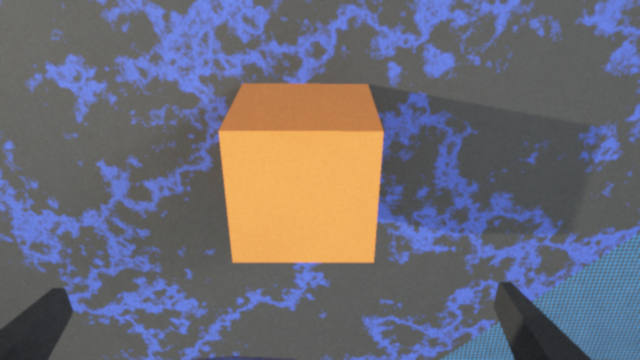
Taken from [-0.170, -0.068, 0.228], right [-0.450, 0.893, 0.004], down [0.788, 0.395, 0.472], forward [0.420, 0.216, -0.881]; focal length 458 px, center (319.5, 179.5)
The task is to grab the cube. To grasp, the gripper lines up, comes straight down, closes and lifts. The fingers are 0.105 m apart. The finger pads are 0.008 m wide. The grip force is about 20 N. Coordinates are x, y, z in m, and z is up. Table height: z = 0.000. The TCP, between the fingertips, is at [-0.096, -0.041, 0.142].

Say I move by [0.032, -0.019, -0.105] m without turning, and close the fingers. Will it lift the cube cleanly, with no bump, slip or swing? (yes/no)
no

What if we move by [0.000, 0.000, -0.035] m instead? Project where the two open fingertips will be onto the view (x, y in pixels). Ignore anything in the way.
[122, 220] and [457, 215]

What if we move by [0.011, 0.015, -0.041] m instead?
[164, 251] and [470, 247]
